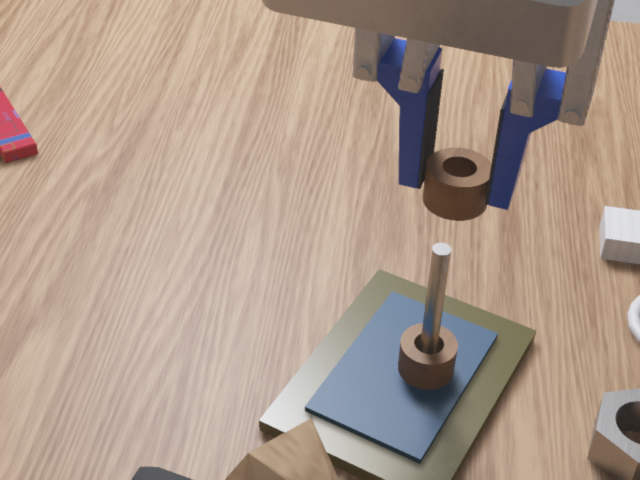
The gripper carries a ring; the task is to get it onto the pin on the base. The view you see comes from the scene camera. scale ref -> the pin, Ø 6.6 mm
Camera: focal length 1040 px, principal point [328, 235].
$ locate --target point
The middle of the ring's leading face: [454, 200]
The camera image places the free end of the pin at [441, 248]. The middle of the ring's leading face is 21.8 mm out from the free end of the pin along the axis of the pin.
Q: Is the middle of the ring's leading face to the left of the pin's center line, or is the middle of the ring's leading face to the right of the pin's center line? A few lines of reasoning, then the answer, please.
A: Lower end at [454, 200], pin at [441, 248]
Gap along the axis ≈ 21.8 mm
Pushed straight on, it lands at [447, 250]
Its miss has a component of 6.1 px to the right
Scale that way ≈ 2.9 px/mm
Offset = 6.1 / 2.9 = 2.1 mm
Answer: right
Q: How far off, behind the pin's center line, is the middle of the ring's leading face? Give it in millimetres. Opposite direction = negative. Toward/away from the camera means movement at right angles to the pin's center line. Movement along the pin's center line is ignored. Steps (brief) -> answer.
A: Lower end at [454, 200], pin at [441, 248]
Gap along the axis ≈ 21.8 mm
Pushed straight on, it lands at [447, 250]
Its miss has a component of 0.4 px toward the viewer
Scale that way ≈ 1.87 px/mm
Offset = 0.4 / 1.87 = 0.2 mm
Answer: -0.2
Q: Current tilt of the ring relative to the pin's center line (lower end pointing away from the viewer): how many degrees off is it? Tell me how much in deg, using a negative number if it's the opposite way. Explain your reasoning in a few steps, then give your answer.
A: If it were straight, the ring would be seen about 52° from end-on
It's seen about 52° from end-on
Its top leans 52 - 52 = 0°
Answer: 0
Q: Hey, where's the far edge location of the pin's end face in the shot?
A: [442, 242]
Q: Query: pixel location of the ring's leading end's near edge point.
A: [452, 221]
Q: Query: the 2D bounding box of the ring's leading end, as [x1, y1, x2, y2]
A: [422, 181, 487, 221]
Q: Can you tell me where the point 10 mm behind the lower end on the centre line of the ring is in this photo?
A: [458, 176]
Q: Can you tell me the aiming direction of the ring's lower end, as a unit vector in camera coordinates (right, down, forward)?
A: [-0.04, 0.76, 0.64]
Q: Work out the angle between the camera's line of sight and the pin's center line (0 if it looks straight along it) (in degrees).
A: 50
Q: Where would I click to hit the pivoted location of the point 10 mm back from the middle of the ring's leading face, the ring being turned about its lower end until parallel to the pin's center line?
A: [458, 177]
